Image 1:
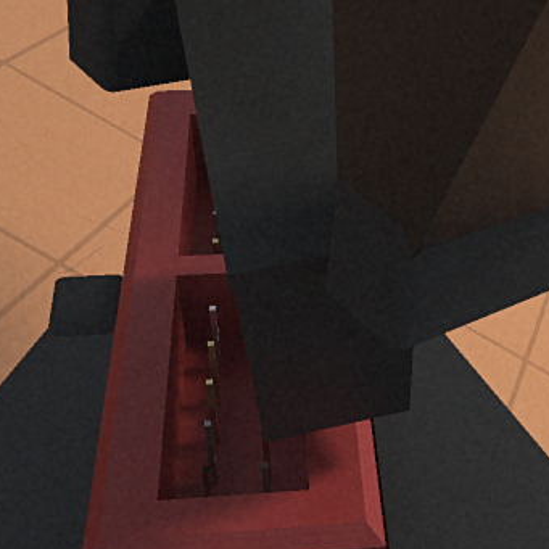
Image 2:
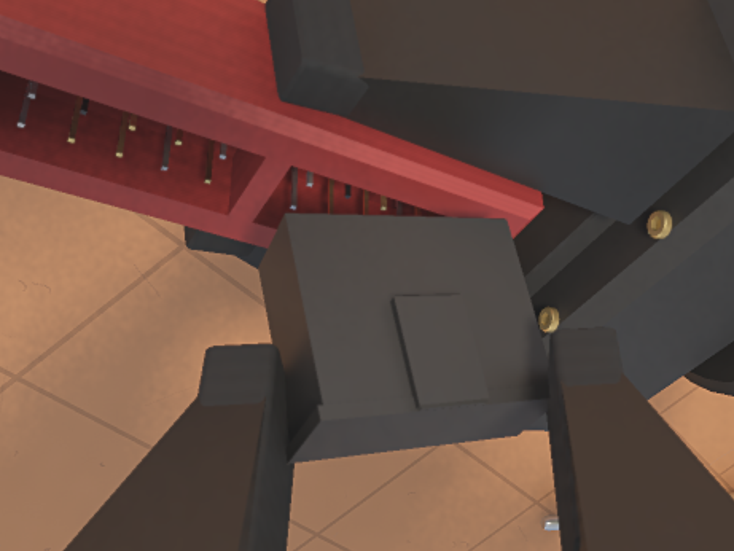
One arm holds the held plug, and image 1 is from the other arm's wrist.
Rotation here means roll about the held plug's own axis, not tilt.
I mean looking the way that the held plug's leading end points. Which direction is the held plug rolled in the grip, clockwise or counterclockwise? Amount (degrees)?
25° clockwise
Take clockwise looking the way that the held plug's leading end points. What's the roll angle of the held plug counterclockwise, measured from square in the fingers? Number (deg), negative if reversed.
-25
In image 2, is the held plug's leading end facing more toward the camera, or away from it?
away
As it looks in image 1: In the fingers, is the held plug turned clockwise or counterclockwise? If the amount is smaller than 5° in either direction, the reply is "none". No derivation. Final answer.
clockwise
